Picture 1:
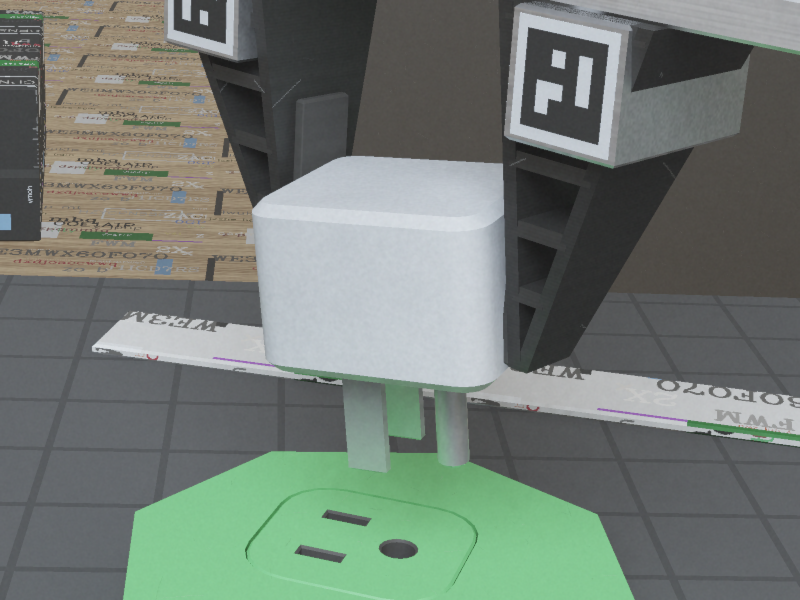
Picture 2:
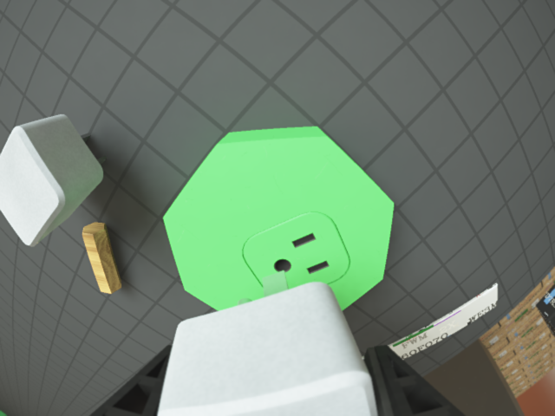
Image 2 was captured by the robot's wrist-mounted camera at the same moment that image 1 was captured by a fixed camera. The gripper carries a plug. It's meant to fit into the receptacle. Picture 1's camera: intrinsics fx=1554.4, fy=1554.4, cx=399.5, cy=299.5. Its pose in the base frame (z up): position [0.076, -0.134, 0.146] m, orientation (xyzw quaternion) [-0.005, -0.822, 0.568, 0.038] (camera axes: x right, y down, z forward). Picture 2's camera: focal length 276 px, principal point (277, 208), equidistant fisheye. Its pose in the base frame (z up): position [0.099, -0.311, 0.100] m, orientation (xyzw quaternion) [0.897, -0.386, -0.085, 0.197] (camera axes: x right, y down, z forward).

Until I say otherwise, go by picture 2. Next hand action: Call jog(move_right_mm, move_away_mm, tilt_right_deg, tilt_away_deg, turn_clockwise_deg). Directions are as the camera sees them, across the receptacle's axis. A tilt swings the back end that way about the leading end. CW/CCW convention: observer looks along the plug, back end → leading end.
jog(10.9, 0.8, -6, 3, -8)

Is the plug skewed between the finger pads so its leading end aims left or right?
Left
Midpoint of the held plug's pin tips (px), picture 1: (418, 457)
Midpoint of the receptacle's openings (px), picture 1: (363, 541)
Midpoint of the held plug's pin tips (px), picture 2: (264, 297)
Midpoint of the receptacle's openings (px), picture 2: (297, 260)
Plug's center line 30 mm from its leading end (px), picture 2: (273, 384)
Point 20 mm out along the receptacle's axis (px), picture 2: (301, 299)
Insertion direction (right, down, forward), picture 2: [0.00, -0.42, 0.91]
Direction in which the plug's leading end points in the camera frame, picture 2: [-0.10, -0.36, 0.93]
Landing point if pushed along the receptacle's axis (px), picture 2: (266, 258)
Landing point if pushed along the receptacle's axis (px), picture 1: (410, 568)

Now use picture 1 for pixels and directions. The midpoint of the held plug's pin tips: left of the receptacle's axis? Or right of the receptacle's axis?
Right

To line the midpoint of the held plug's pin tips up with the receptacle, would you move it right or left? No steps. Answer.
Left
